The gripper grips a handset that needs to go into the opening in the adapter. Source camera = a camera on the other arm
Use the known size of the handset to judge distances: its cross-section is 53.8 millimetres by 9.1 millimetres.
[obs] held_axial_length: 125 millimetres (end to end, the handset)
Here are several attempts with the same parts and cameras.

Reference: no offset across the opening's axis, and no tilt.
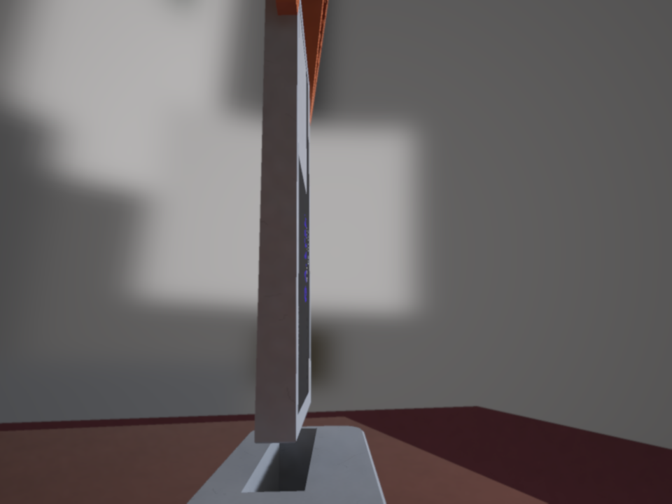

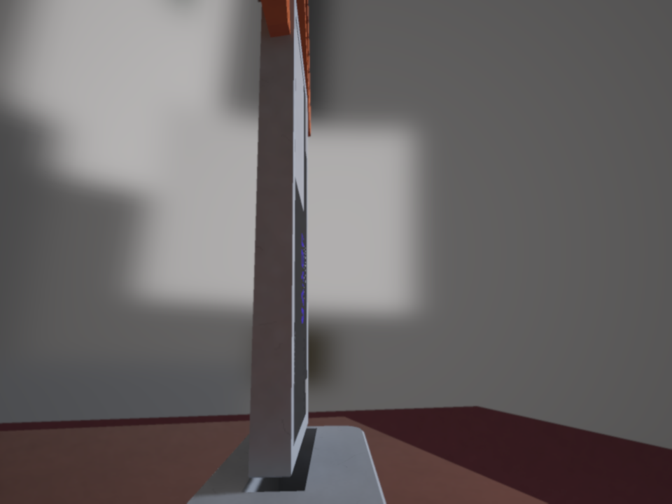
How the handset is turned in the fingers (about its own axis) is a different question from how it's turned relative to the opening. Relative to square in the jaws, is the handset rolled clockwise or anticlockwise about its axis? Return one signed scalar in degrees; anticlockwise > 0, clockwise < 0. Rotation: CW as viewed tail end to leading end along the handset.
2

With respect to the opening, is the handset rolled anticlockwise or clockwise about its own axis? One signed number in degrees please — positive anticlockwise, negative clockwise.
0

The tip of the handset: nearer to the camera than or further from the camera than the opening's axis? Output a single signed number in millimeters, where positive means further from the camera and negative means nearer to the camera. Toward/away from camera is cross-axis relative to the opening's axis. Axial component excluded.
-0.7

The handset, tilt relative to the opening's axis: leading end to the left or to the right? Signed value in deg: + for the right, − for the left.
0

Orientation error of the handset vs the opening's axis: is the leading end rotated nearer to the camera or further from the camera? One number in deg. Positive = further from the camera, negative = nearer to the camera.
0

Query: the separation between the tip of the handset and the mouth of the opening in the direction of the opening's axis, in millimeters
2.2

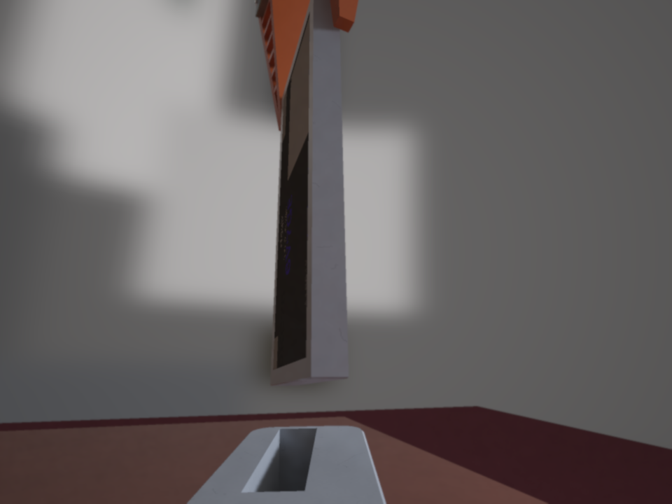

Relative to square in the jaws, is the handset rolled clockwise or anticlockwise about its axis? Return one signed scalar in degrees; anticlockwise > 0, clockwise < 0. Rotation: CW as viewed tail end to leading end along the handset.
-7

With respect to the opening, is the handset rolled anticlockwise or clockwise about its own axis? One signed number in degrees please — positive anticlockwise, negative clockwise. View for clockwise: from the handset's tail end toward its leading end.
19

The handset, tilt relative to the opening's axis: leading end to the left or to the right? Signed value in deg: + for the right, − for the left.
-1

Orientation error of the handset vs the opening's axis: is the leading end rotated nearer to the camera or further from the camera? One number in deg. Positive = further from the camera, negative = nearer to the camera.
-8

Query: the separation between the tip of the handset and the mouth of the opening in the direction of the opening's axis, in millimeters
18.3

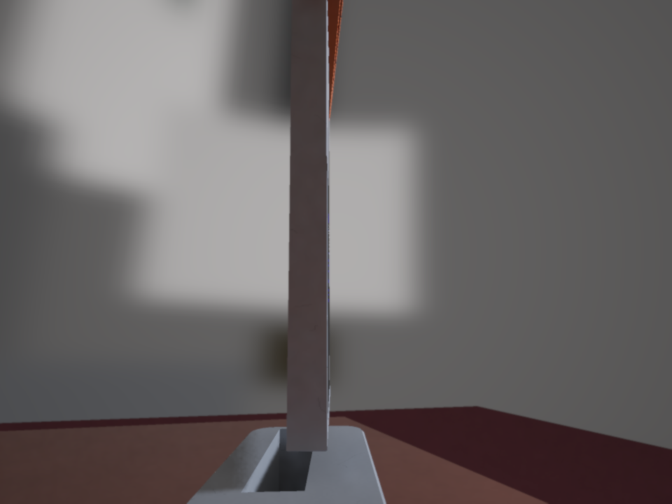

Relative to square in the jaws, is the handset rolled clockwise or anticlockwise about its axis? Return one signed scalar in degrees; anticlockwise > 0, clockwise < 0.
0

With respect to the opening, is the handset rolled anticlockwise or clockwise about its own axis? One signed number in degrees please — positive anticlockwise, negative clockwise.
0

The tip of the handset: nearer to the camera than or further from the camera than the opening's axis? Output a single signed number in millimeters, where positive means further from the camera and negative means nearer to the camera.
1.8

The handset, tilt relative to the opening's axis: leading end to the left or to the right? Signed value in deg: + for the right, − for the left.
0

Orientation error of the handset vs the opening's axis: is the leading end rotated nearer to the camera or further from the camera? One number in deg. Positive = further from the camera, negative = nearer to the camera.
4

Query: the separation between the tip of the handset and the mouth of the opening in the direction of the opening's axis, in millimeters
8.3

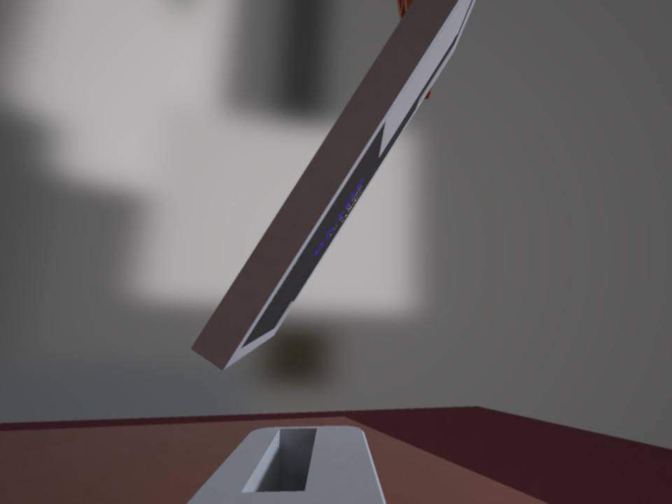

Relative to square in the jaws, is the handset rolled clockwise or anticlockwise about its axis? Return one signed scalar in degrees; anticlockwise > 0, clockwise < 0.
3

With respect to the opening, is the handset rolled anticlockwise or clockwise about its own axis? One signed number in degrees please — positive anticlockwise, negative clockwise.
-1

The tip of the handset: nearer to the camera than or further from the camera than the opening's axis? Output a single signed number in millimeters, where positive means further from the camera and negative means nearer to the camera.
2.5

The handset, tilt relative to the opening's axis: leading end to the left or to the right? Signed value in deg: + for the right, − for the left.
-31

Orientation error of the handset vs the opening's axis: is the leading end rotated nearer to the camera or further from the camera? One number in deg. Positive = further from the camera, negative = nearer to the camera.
17

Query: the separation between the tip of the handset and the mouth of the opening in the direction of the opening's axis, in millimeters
30.5

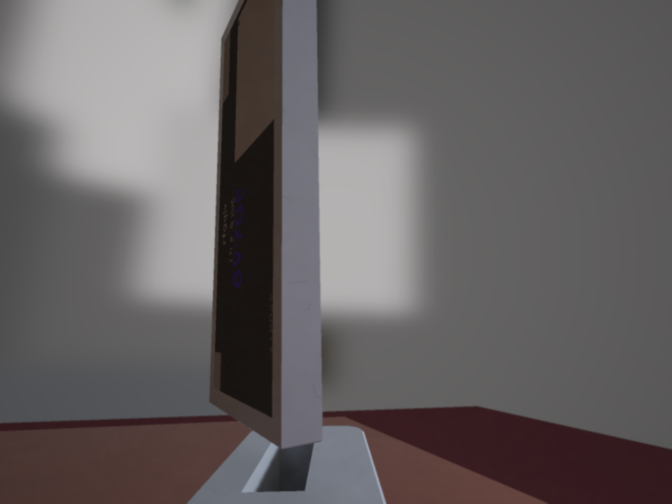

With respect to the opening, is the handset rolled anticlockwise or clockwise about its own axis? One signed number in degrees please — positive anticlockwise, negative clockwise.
32

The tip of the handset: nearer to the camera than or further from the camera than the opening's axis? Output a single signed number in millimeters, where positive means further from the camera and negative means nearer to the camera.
-11.4

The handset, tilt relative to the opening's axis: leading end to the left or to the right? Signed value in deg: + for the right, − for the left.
1

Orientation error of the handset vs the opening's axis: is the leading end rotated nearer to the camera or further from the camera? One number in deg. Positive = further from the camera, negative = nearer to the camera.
3

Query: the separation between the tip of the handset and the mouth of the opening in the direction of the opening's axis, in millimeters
11.3

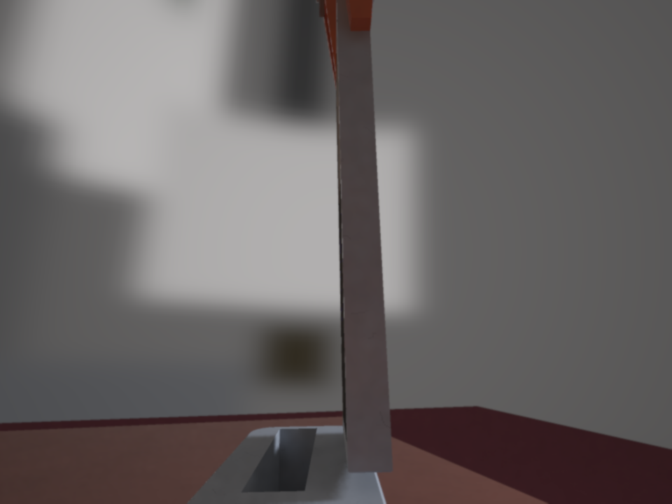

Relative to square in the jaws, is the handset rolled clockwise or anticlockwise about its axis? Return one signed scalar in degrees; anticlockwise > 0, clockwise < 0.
0

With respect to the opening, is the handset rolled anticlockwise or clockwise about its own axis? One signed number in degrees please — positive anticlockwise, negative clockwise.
0

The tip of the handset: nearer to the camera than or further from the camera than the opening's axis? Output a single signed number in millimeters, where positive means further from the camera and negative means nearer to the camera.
-6.1

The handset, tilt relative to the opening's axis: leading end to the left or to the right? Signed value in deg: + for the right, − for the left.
0

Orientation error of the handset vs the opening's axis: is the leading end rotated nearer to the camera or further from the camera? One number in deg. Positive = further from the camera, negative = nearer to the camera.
-3

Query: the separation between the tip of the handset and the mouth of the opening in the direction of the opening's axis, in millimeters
2.6
